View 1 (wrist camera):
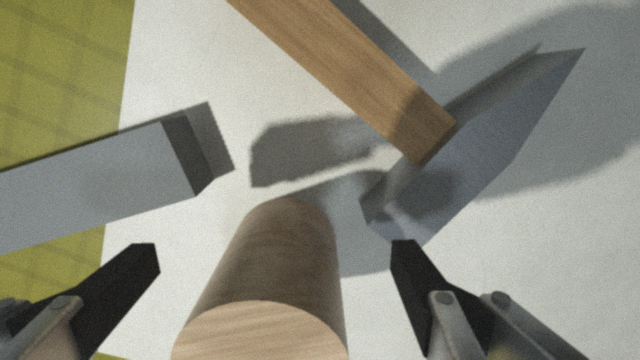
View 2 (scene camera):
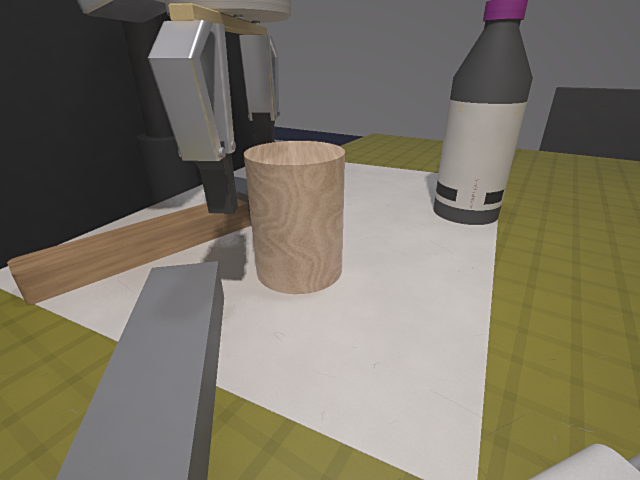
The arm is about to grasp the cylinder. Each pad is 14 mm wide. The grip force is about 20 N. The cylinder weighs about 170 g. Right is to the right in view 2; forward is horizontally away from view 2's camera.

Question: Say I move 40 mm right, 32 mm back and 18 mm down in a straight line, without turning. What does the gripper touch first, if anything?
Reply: The cylinder
